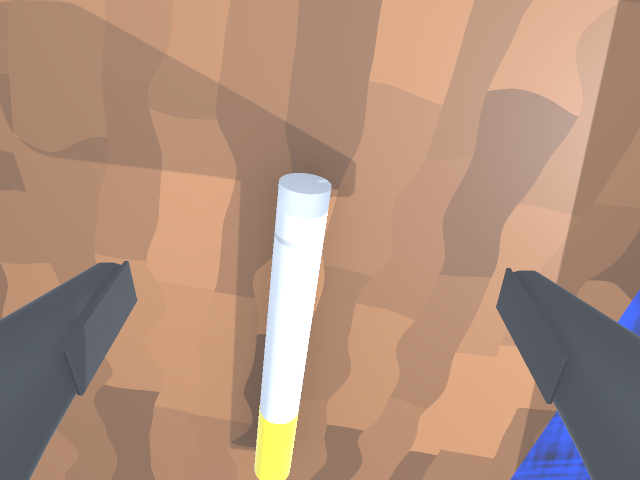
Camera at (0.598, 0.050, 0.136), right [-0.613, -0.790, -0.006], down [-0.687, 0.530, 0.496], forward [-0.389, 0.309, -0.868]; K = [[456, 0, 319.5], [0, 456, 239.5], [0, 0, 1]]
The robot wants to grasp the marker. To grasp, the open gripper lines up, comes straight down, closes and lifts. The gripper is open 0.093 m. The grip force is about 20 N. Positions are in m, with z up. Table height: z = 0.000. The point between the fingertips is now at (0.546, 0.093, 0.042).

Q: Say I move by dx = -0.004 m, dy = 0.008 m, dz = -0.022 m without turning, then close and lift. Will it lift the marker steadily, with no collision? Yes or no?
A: No

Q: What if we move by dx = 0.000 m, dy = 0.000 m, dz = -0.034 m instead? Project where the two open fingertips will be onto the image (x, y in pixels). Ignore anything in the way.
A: (172, 218) and (464, 224)

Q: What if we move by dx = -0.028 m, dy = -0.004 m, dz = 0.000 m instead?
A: (222, 339) and (561, 345)

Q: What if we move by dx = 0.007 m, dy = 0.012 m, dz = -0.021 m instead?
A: (113, 244) and (428, 250)
